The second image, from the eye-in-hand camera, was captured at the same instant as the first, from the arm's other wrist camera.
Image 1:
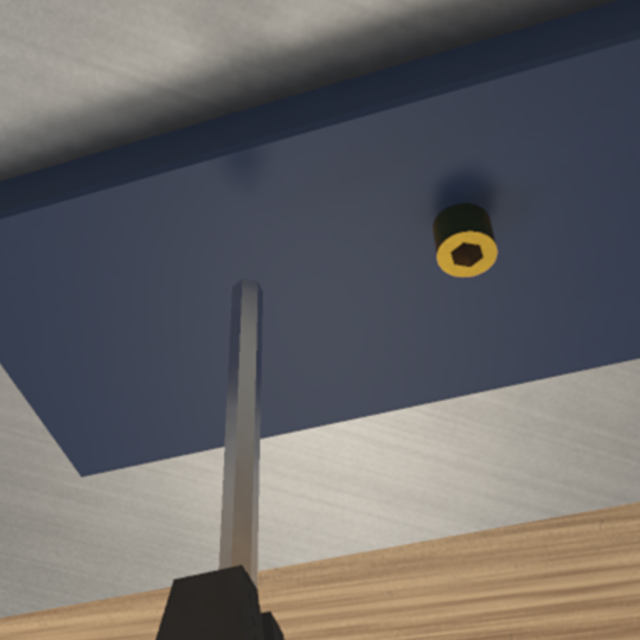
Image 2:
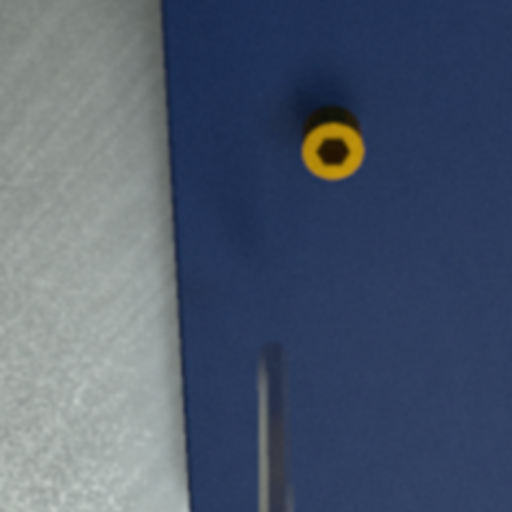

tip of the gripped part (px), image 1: [247, 288]
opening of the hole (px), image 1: [467, 254]
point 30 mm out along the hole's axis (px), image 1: [506, 465]
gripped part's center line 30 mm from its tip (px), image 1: [240, 513]
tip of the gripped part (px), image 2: [273, 352]
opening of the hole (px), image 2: [333, 151]
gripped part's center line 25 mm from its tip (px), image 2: [276, 493]
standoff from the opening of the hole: 4.4 mm
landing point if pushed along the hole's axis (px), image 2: [273, 331]
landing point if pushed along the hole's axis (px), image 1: [248, 261]

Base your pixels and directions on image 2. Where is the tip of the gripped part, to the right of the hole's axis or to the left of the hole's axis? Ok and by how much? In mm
left, 7.3 mm

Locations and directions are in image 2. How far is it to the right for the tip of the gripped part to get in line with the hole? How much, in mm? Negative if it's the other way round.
7.3

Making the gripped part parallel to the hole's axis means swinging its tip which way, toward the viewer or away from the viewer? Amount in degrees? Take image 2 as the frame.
0°

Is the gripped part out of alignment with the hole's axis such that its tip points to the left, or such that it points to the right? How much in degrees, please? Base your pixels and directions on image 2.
left, 1°

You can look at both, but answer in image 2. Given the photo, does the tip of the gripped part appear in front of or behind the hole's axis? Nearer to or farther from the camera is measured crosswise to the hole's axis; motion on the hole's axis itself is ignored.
behind

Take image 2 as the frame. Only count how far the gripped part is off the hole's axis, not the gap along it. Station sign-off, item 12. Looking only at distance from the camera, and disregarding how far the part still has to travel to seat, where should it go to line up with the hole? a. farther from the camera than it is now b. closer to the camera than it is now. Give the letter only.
b

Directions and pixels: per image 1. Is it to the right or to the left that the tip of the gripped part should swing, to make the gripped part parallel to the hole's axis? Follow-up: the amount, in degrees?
0°

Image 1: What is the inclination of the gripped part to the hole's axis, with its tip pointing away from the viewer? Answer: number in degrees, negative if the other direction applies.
-1
